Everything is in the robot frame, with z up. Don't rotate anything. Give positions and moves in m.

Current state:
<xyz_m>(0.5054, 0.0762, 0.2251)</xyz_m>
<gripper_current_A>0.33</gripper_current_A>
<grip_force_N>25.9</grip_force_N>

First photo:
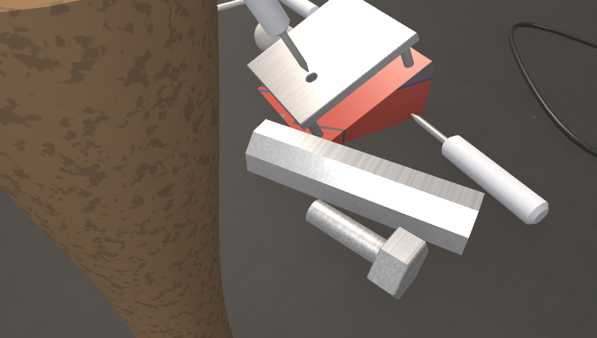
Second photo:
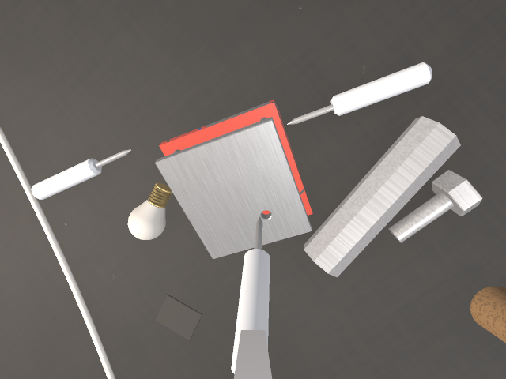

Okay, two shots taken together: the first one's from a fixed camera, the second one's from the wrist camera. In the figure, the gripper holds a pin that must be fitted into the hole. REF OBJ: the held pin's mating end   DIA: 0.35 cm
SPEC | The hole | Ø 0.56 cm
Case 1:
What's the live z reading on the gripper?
0.2251

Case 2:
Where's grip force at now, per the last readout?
25.9 N
